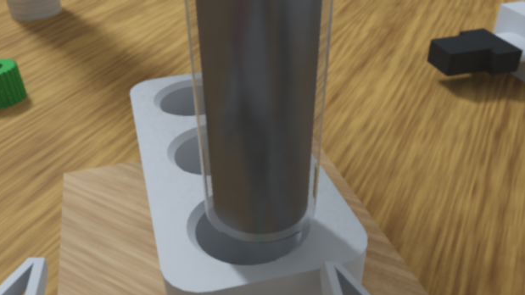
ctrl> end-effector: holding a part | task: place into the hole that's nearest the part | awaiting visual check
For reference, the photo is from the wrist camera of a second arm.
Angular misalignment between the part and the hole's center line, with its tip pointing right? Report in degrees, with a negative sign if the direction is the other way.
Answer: -1

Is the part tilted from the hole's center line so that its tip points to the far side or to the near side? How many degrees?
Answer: Far side, 2 degrees

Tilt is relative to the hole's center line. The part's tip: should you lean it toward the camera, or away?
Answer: toward

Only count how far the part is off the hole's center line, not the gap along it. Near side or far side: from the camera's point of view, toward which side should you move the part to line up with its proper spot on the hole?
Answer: Far side

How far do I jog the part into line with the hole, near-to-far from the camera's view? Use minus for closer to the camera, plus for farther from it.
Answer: +2.9 mm
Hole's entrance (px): (247, 222)
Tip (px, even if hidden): (260, 208)
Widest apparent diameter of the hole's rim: 108 px
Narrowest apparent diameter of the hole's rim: 68 px
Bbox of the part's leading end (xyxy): [211, 179, 310, 241]
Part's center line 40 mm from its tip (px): (258, 44)
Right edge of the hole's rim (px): (301, 220)
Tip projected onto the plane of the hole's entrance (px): (260, 229)
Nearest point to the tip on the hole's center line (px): (246, 201)
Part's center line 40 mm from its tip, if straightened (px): (255, 41)
